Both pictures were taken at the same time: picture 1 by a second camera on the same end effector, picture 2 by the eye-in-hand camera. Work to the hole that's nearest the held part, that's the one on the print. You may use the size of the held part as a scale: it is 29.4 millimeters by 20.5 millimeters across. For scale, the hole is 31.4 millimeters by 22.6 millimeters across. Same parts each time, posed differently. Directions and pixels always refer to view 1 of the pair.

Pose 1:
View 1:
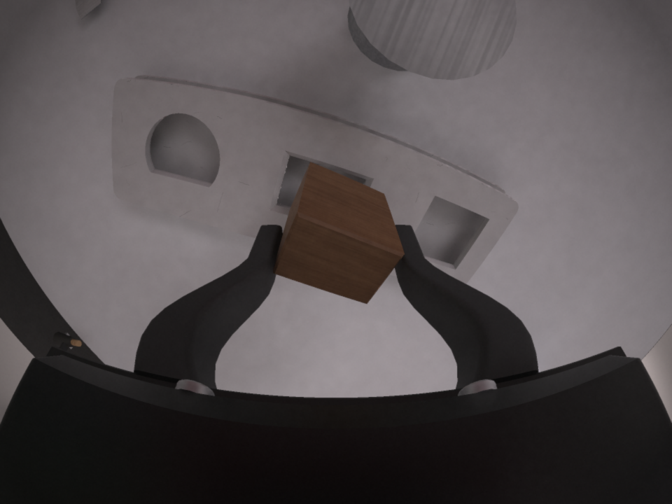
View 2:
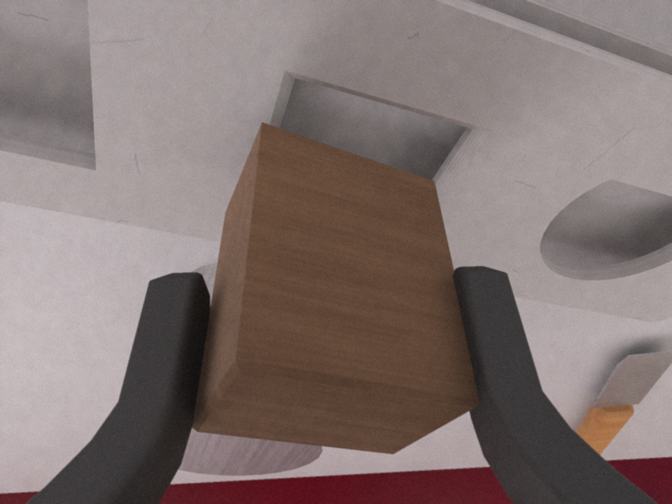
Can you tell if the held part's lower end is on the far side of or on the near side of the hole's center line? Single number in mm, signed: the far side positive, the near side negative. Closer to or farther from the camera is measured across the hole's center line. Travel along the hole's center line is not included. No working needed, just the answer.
-1

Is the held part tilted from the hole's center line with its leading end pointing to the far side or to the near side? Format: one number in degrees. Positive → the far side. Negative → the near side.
0

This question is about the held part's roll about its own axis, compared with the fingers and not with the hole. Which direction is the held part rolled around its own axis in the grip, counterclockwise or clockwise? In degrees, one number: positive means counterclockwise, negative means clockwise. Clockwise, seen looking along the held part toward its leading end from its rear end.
-25

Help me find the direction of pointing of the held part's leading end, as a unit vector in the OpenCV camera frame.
[0.00, -0.59, 0.81]

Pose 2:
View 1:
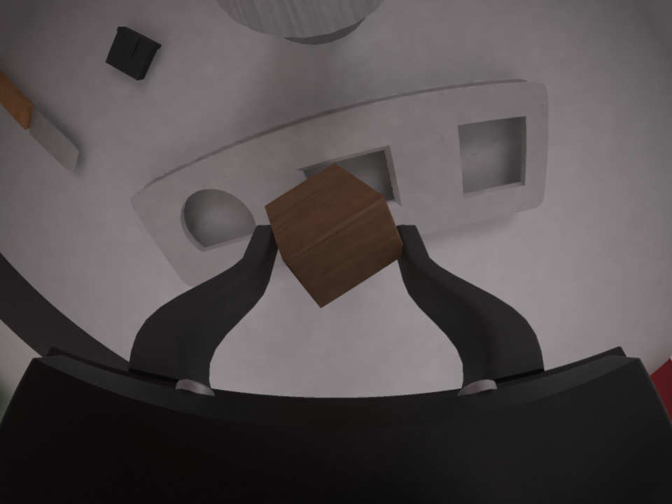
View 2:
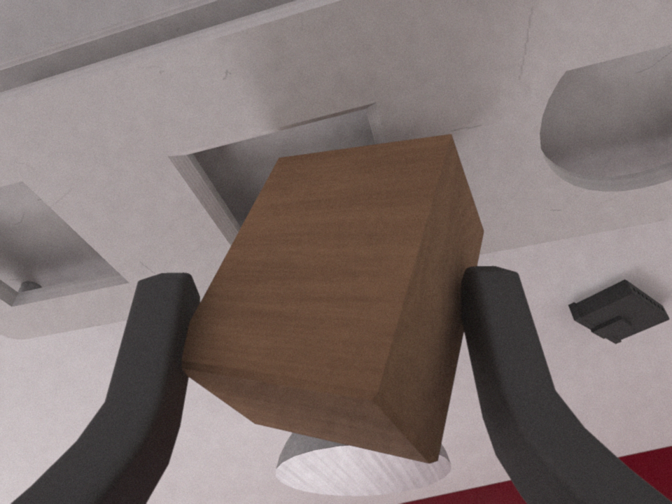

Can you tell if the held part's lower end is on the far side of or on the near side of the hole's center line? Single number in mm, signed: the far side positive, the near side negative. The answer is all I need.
5

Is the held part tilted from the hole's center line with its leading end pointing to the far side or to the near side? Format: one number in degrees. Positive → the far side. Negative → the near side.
6

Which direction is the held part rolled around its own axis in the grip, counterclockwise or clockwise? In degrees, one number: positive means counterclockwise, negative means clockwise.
26

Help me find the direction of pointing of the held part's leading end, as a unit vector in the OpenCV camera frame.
[-0.34, -0.48, 0.81]

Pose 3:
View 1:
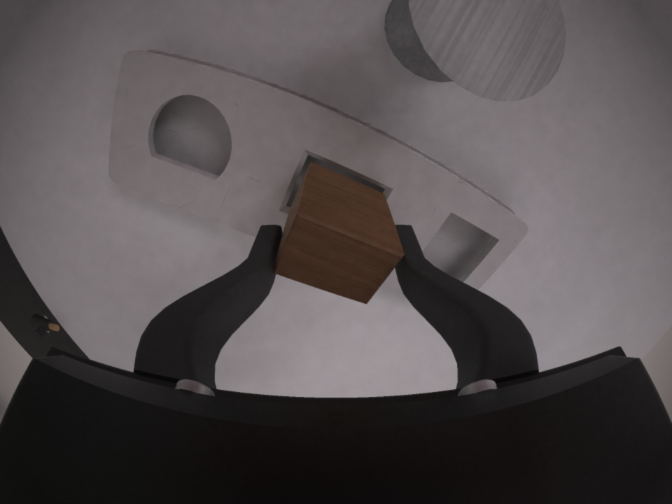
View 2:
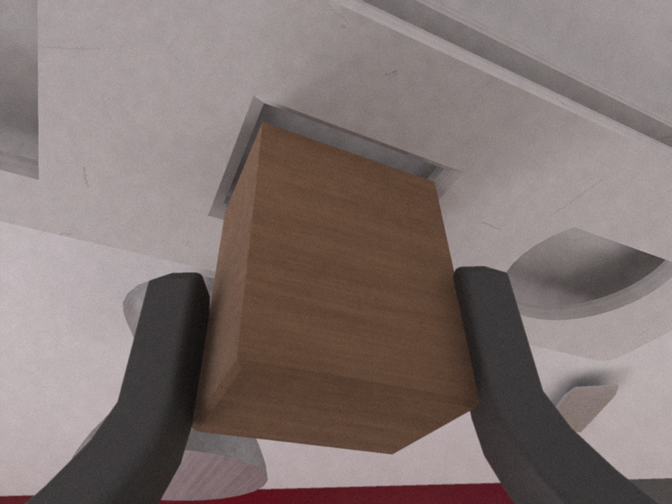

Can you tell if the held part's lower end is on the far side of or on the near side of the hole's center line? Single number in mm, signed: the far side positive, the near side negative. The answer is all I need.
0

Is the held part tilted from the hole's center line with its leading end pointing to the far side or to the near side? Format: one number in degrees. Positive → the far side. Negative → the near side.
0

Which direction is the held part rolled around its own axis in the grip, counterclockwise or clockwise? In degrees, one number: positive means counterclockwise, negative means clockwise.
-25

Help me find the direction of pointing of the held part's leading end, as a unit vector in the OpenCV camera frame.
[0.00, -0.59, 0.81]
